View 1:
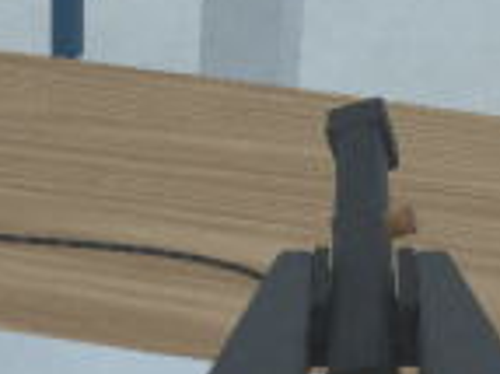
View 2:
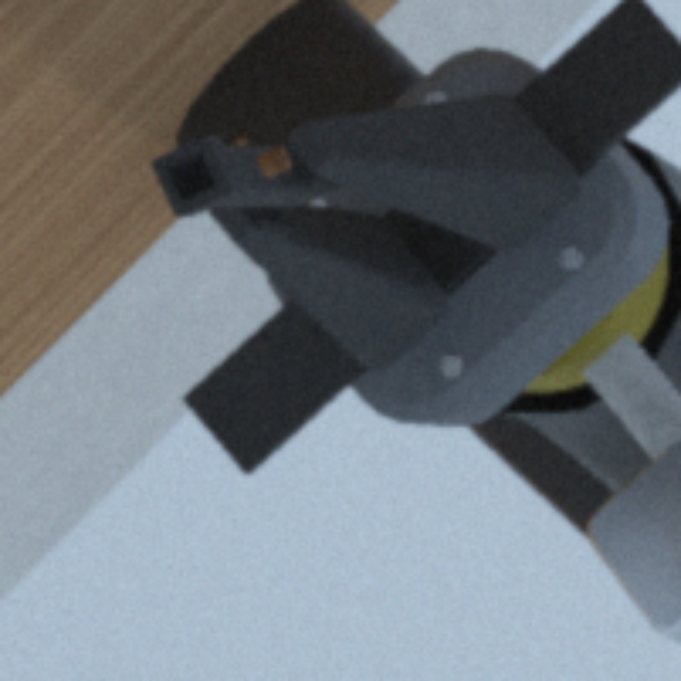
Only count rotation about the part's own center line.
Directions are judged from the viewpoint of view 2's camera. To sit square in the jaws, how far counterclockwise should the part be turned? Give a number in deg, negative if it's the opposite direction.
+17

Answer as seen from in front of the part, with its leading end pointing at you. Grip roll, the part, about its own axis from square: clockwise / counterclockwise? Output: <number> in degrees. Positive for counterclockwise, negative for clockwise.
-17

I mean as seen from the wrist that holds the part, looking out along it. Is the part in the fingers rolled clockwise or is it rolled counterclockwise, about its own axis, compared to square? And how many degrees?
17° counterclockwise

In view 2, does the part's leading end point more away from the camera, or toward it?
Toward
